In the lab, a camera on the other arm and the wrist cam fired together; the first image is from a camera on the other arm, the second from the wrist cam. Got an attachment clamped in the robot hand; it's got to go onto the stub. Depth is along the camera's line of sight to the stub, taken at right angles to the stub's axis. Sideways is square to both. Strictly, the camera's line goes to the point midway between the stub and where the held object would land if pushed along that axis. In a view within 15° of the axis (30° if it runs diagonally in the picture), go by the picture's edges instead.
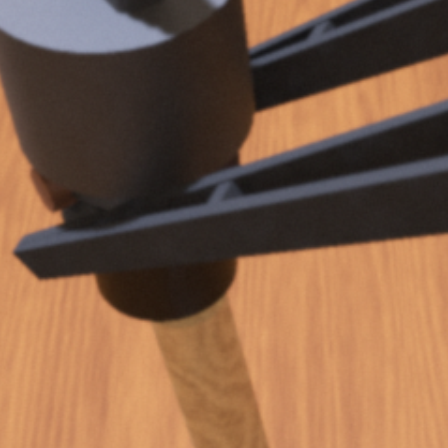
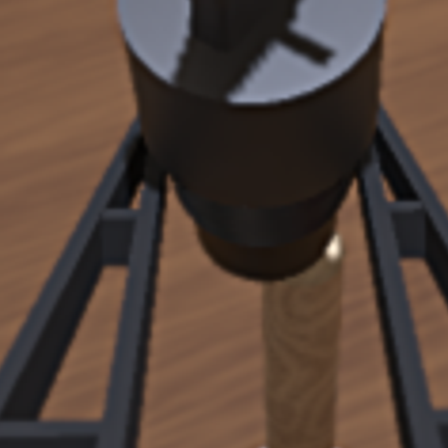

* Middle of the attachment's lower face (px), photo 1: (167, 269)
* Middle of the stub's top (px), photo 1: (185, 297)
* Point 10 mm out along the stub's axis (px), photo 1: (167, 236)
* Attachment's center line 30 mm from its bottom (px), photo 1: (125, 56)
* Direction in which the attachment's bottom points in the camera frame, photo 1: [-0.05, 0.65, 0.76]
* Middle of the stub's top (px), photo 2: (302, 250)
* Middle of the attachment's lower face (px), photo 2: (266, 217)
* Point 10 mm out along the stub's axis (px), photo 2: (303, 198)
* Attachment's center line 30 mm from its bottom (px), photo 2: (256, 56)
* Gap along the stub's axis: 9 mm
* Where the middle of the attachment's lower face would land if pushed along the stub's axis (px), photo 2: (267, 265)
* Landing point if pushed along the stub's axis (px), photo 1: (184, 325)

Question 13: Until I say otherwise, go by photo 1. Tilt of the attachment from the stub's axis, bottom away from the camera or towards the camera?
Away

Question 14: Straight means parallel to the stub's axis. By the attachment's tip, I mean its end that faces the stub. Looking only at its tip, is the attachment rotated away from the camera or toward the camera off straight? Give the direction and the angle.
Away from the camera, 5°

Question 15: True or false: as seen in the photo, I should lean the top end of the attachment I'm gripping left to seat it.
True

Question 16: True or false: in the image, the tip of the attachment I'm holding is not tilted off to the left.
False

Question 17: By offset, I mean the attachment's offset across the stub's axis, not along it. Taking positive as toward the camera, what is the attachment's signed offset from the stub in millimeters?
+4 mm

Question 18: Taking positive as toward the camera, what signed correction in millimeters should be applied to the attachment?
-4 mm

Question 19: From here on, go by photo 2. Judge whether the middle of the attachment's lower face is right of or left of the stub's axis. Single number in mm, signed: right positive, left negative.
-4

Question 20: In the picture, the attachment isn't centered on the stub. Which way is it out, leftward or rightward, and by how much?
Leftward, 4 mm
